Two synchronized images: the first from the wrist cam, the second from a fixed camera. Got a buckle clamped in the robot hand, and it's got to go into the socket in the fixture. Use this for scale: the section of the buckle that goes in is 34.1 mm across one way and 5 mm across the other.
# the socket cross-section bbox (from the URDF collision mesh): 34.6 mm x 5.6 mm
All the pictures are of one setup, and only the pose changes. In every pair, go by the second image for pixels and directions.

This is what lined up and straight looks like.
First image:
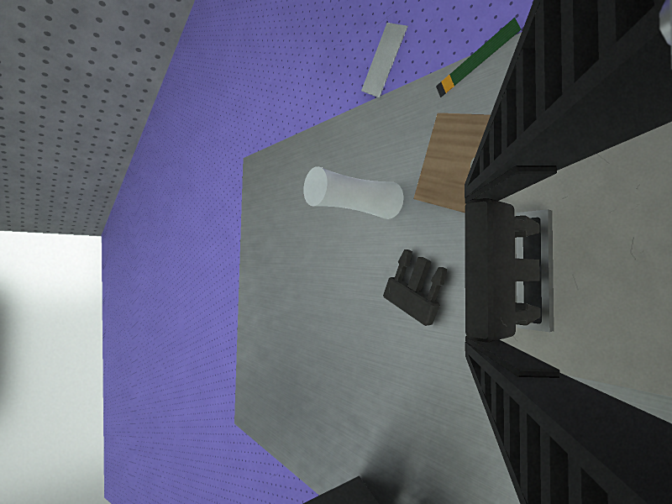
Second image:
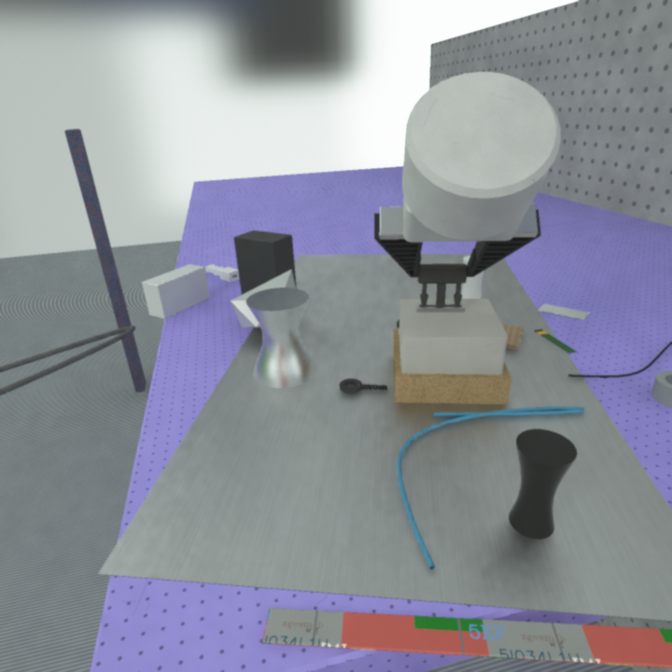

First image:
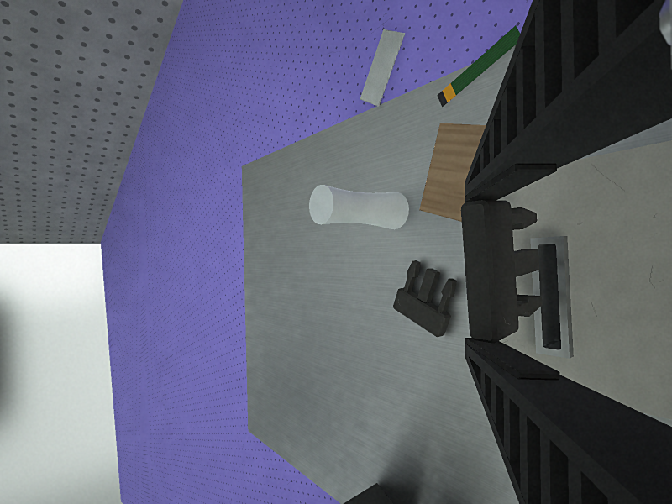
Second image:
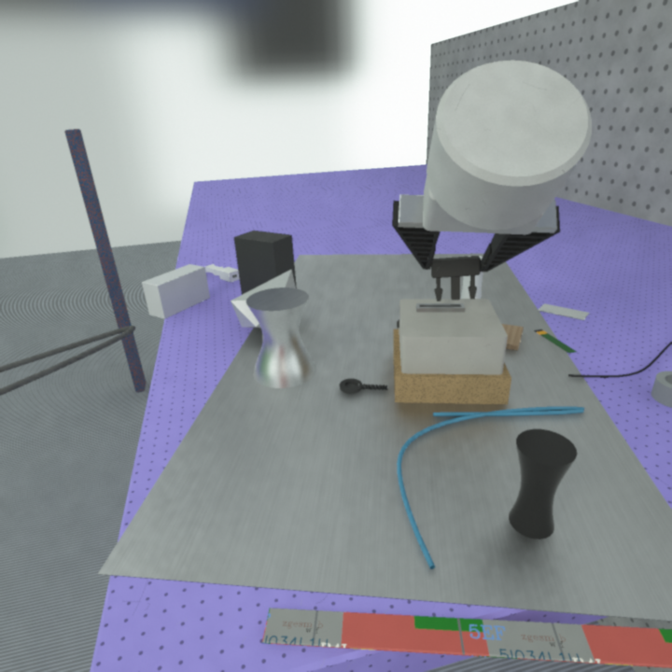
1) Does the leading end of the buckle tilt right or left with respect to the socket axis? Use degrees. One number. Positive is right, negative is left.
4
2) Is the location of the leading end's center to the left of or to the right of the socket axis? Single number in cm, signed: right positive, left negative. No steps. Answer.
1.18
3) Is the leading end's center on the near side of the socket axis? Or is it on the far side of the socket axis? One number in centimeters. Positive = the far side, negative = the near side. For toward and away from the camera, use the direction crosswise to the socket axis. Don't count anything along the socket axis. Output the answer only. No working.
0.49
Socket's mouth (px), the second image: (440, 305)
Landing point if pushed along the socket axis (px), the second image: (455, 304)

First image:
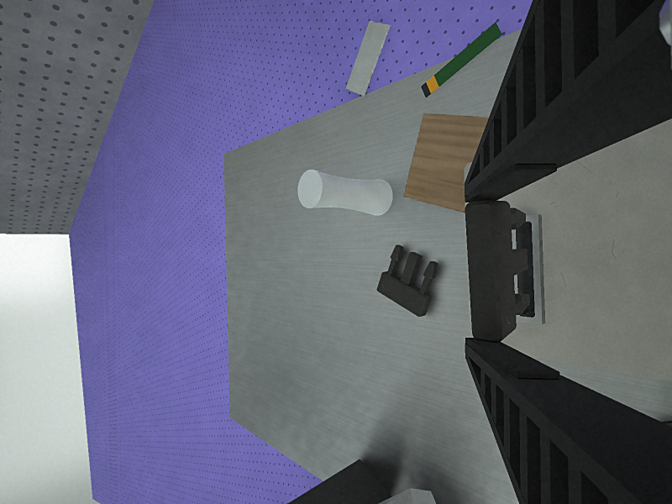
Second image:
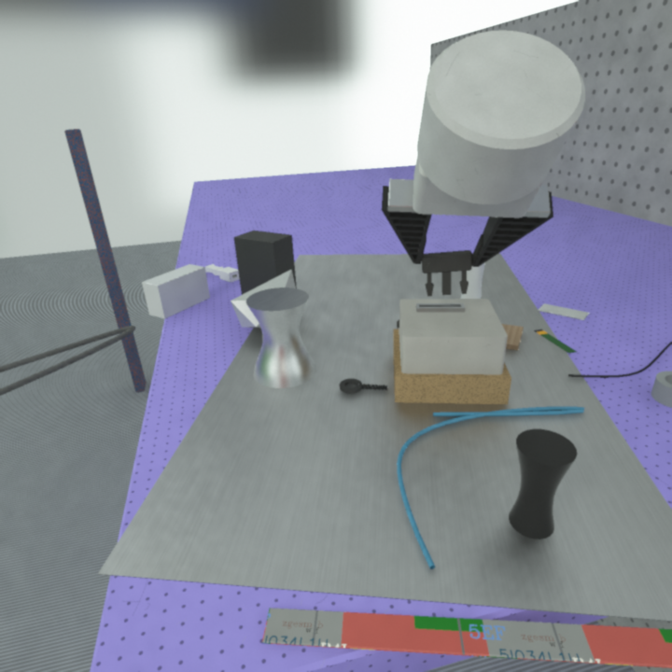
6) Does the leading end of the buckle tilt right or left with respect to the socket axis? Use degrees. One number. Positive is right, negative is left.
3
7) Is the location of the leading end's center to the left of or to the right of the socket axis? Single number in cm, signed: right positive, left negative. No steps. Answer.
0.45
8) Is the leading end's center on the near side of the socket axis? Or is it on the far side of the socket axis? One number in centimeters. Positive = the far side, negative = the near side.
-0.17
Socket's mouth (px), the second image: (440, 305)
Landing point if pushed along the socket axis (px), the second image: (445, 306)

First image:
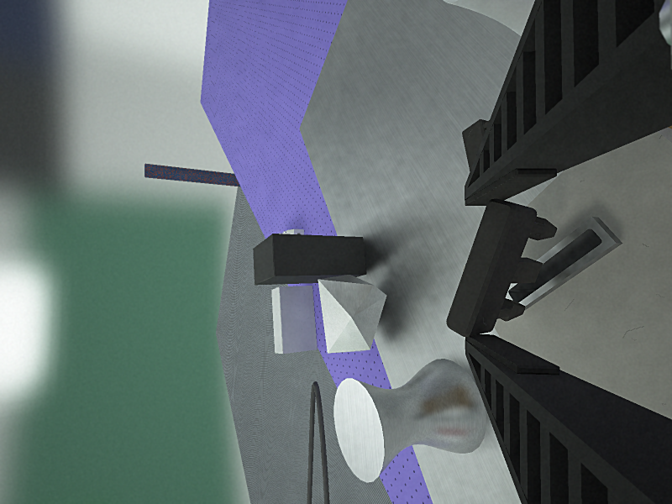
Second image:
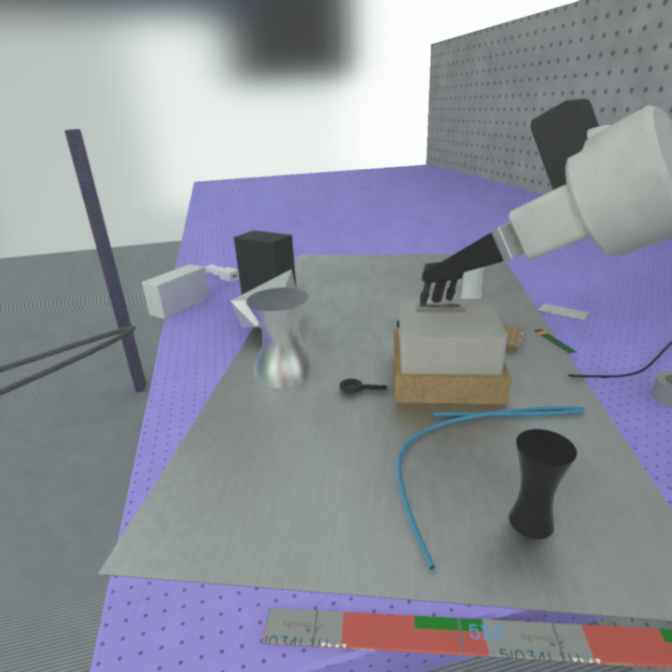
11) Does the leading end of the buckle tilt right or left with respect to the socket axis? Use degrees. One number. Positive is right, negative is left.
-11
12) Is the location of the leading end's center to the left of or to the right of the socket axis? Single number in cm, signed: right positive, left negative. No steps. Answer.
-0.38
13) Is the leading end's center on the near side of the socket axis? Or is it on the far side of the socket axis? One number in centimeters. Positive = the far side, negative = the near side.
0.19
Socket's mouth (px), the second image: (440, 305)
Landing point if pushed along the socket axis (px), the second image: (435, 304)

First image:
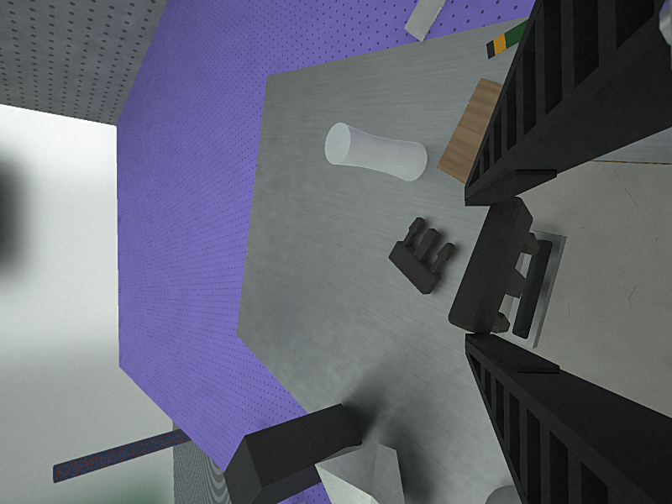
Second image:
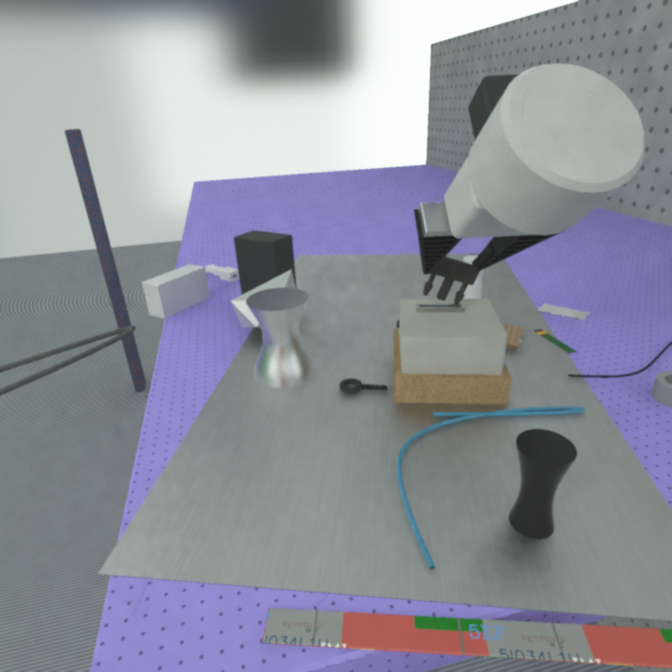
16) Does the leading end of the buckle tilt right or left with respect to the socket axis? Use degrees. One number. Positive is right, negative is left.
-19
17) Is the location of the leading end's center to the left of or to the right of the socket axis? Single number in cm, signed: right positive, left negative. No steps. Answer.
-0.02
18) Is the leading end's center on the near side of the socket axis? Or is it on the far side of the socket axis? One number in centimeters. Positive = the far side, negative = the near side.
0.30
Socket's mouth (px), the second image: (440, 305)
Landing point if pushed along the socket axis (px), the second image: (440, 304)

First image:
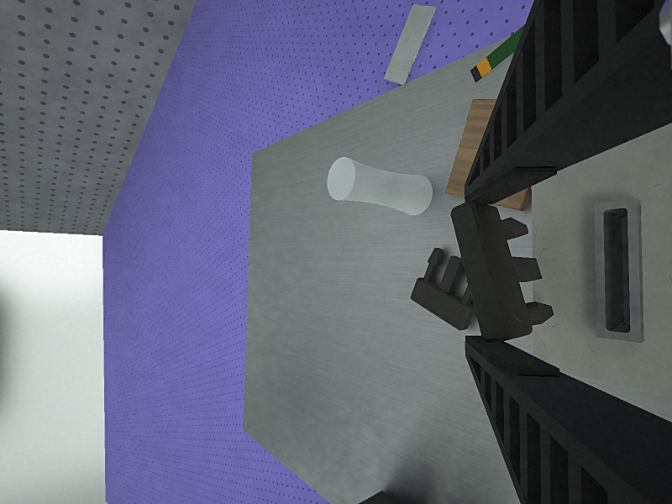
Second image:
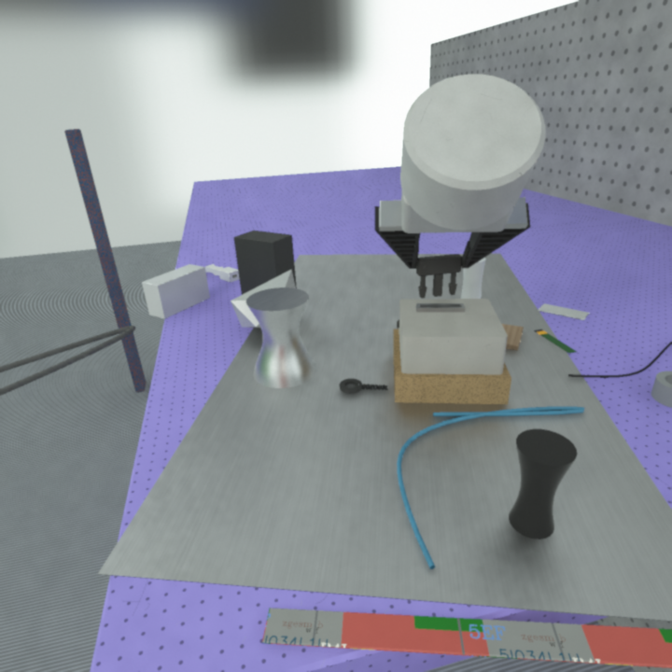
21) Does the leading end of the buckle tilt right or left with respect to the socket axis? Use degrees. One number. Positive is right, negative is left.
0
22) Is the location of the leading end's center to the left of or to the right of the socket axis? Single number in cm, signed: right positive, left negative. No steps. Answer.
-0.31
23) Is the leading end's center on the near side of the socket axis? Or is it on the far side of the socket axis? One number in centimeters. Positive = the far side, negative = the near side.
2.23
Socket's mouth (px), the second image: (440, 305)
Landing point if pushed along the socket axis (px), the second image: (437, 295)
